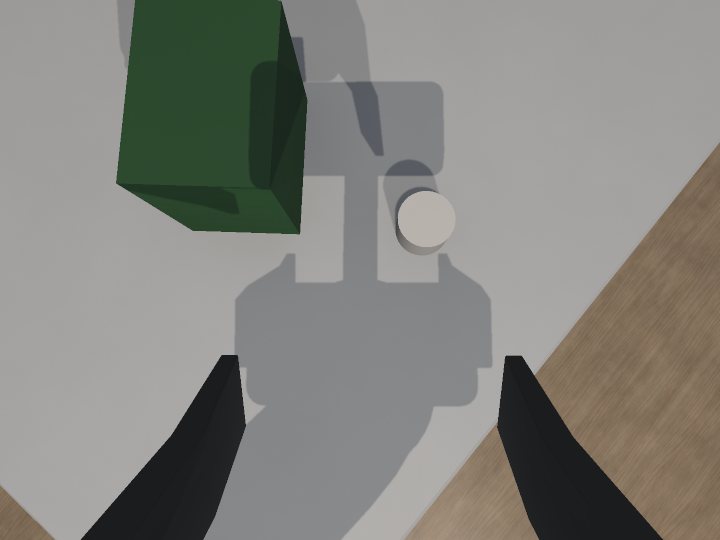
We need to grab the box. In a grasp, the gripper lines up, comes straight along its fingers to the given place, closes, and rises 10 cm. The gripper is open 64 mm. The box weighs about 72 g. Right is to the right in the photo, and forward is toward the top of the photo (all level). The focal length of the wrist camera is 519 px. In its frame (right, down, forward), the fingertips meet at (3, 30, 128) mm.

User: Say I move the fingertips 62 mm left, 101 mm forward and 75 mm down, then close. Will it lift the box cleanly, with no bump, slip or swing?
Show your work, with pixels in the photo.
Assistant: Open fingertips: (147, 129) and (299, 128)
Their height above the table: 43 mm
Way in: clear.
The fingers overlap it by 47 mm from their tips.
Width at the pads: 53 mm
Once gripped, the pads press on it head-on.
Weight: about 72 g
Center of mass: (230, 133)
The pads can hold that.
Answer: Yes

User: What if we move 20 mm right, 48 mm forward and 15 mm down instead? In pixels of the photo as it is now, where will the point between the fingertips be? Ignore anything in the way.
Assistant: (439, 215)

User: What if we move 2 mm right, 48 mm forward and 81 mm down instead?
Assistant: (375, 254)
